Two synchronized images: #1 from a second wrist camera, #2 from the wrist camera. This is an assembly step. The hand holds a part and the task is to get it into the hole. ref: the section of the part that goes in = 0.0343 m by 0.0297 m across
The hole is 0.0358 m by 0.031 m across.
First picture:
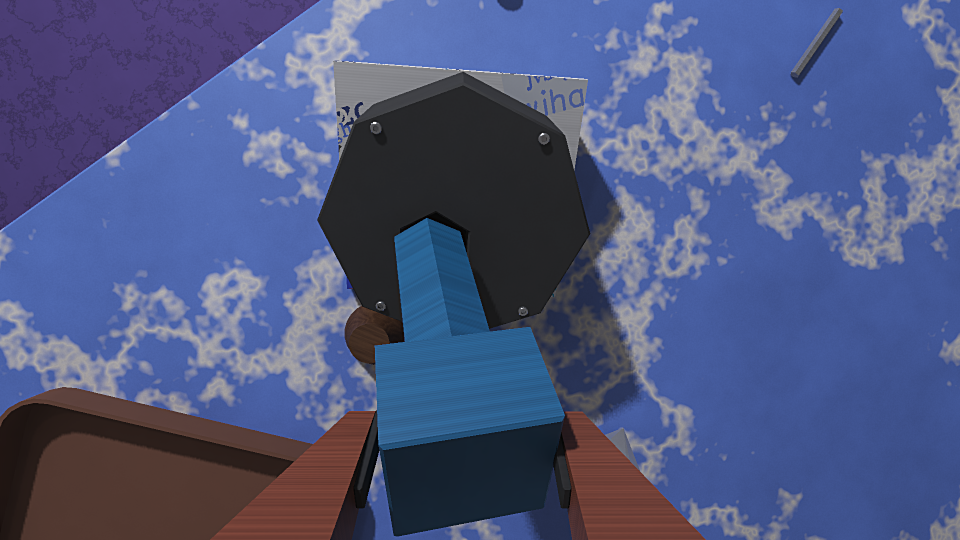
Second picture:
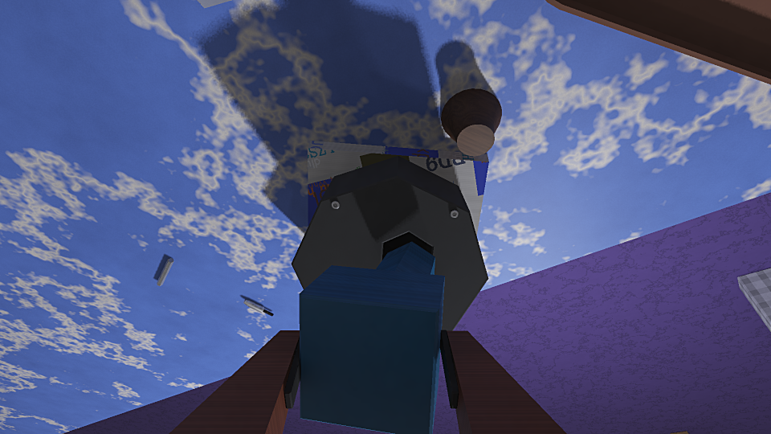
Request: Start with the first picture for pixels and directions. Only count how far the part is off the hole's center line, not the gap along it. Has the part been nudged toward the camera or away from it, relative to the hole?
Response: Toward it
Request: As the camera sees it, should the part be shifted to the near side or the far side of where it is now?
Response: the far side
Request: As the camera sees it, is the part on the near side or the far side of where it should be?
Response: the near side
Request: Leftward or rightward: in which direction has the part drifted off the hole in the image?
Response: Leftward
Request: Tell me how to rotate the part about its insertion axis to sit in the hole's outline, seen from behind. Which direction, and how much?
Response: Clockwise, 3 degrees
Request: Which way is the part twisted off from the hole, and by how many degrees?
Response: Counterclockwise, 3°
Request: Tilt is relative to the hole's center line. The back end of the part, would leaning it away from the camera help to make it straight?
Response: No
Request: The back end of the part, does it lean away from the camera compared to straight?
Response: Yes
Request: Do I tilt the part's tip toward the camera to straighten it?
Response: No.
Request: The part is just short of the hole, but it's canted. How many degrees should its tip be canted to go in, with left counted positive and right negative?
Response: -11°
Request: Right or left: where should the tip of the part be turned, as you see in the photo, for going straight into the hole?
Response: right
